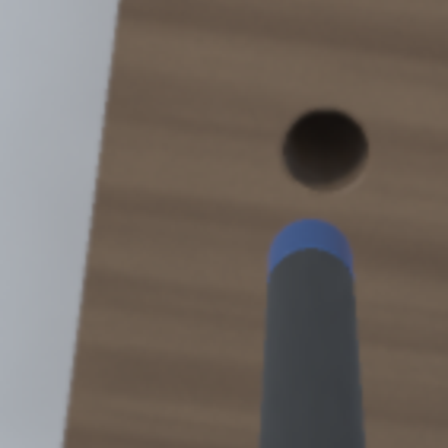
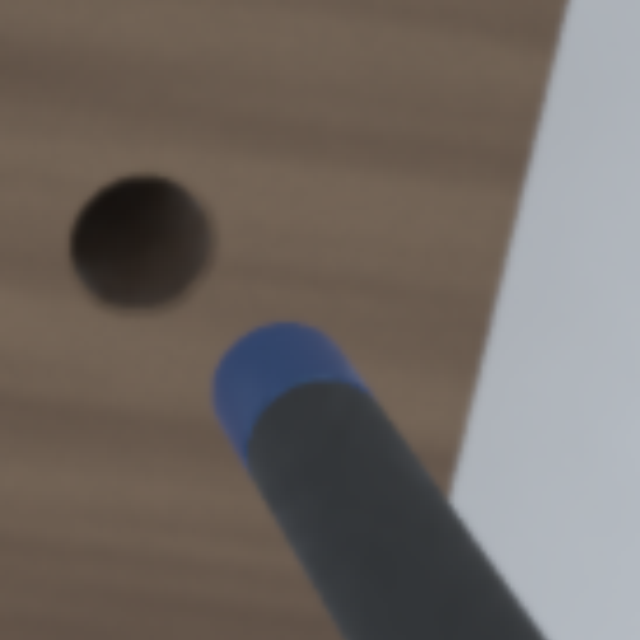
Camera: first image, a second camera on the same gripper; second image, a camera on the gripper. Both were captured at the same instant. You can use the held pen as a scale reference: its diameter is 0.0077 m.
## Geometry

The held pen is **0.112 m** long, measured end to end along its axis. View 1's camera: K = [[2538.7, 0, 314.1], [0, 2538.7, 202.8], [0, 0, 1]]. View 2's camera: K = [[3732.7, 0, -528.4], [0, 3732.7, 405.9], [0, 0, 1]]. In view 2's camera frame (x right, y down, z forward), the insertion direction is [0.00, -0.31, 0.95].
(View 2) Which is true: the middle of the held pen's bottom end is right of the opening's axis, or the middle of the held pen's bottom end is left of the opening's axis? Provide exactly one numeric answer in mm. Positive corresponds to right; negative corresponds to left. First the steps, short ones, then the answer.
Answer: Leading end at (277, 383), opening at (141, 244)
Gap along the axis ≈ 34.7 mm
Pushed straight in, it lands at (165, 217)
Its miss has a component of 23.1 px right
Scale that way ≈ 15.52 px/mm
Offset = 23.1 / 15.52 = 1.5 mm
Answer: +1.5

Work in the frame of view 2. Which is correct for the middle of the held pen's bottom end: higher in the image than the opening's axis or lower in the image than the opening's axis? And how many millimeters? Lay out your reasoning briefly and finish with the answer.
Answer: Leading end at (277, 383), opening at (141, 244)
Gap along the axis ≈ 34.7 mm
Pushed straight in, it lands at (165, 217)
Its miss has a component of 26.5 px up in the image
Scale that way ≈ 15.0 px/mm
Offset = 26.5 / 15.0 = 1.8 mm
Answer: higher, 1.8 mm

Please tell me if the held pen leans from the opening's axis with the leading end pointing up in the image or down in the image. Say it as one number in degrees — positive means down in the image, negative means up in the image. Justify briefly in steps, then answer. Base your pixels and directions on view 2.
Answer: Leading end at (277, 383)
30 mm back along its center line: (403, 578)
If it were straight, that would be at (407, 575)
The difference has a component of 3.4 px down in the image
At about 19.61 px/mm, that's 3.4 / 19.61 = 0.2 mm
Its tail end leans asin(0.2 / 30) = 0° that way
Answer: 0
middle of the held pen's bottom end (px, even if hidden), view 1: (310, 256)
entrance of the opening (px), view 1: (325, 151)
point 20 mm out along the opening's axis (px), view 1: (326, 198)
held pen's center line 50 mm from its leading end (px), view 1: (312, 437)
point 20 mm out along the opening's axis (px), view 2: (199, 335)
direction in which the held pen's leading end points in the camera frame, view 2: [0.00, -0.32, 0.95]
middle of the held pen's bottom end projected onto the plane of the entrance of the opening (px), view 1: (311, 168)
